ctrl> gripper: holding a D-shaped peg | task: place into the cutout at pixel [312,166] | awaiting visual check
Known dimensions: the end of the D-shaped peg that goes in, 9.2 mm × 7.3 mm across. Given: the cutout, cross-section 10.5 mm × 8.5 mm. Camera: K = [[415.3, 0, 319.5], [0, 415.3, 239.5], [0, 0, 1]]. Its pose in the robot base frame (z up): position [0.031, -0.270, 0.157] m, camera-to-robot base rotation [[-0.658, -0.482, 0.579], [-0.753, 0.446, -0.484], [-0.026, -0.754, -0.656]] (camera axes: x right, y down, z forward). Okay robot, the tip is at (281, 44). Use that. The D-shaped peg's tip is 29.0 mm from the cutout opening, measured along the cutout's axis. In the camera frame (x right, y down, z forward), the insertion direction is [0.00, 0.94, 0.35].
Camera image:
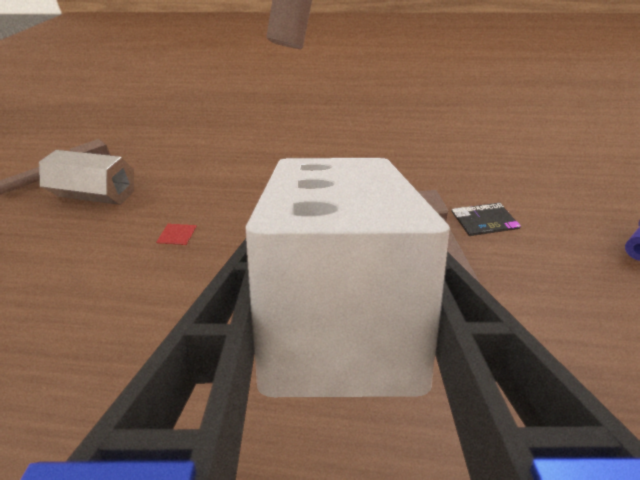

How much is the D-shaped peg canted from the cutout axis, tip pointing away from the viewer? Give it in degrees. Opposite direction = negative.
1
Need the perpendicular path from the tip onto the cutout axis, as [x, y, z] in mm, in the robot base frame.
[7.3, -14.2, -5.7]
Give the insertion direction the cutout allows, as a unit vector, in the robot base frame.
[-0.25, 0.24, -0.94]
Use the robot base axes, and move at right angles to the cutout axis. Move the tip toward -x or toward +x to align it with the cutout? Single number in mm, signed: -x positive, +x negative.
-7.3
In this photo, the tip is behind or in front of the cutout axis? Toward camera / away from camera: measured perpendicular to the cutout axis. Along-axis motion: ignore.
In front
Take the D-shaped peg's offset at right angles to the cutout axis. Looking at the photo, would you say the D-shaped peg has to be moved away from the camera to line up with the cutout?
Yes
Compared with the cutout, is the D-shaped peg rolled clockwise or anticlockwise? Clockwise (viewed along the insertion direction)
Clockwise
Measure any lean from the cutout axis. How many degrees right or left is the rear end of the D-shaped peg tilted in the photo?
13° right.
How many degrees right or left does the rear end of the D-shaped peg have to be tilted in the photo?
13° left.
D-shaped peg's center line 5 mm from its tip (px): (286, 18)
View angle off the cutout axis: 79°
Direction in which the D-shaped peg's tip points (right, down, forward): [-0.22, 0.91, 0.35]
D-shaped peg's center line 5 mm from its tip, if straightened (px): (280, 17)
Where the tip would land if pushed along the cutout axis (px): (285, 179)
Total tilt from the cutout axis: 13°
